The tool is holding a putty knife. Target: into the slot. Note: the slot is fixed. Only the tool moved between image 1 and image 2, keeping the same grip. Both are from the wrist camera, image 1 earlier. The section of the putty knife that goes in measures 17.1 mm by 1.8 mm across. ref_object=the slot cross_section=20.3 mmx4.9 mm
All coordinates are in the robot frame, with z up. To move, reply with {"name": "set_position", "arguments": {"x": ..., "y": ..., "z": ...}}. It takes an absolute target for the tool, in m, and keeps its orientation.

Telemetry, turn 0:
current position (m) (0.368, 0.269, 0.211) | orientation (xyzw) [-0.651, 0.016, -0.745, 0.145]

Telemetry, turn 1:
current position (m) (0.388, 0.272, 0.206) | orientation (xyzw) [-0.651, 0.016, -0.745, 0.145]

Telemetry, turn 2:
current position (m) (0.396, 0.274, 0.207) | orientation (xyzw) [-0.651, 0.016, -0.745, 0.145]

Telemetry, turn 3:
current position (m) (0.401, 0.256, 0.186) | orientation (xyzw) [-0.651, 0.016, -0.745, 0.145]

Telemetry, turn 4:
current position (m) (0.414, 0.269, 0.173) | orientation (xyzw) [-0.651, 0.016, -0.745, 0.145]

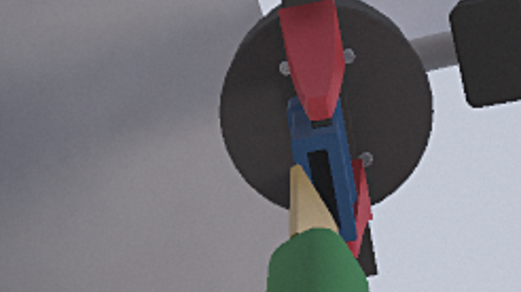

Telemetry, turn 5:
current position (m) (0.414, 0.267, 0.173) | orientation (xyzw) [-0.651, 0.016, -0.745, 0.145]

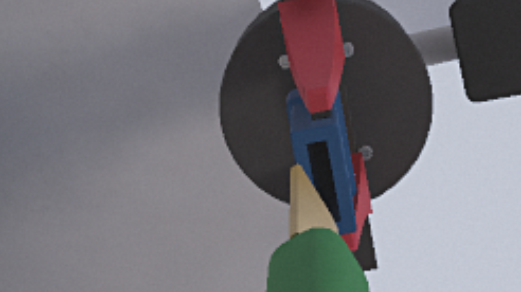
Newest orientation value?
[-0.651, 0.016, -0.745, 0.145]

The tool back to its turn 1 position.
{"name": "set_position", "arguments": {"x": 0.388, "y": 0.272, "z": 0.206}}
